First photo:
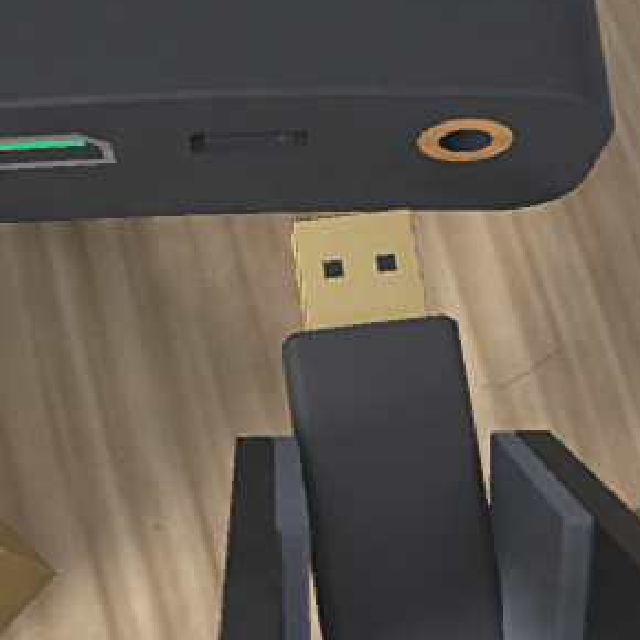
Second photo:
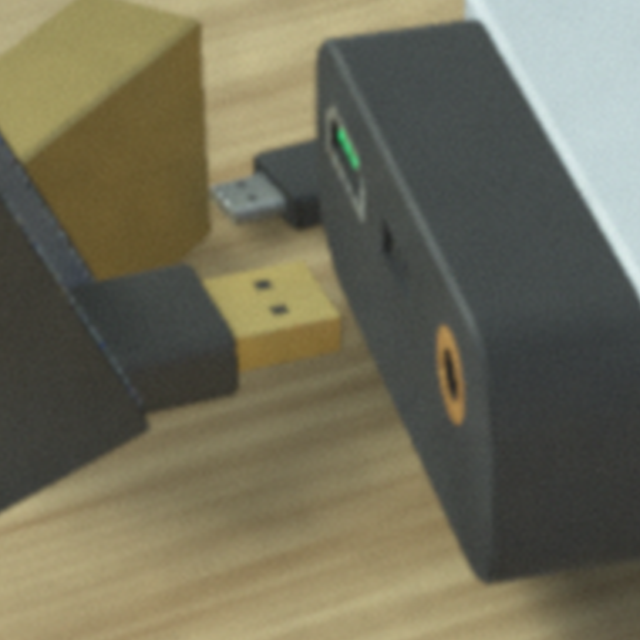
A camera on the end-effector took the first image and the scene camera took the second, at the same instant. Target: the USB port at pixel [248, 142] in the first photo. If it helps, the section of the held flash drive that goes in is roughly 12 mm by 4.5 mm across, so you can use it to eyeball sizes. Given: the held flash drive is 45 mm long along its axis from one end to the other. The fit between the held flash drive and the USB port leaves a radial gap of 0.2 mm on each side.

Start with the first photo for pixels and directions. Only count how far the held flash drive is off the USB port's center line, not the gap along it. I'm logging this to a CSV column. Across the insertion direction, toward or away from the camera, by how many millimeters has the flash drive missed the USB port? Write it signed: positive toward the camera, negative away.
1.9
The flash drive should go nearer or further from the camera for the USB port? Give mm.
Further, 1.9 mm.
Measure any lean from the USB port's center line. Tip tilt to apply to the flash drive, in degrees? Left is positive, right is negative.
-6°
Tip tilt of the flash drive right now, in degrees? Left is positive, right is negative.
+6°
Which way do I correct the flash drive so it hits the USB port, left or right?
left
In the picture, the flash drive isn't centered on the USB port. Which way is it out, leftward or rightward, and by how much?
Rightward, 10.1 mm
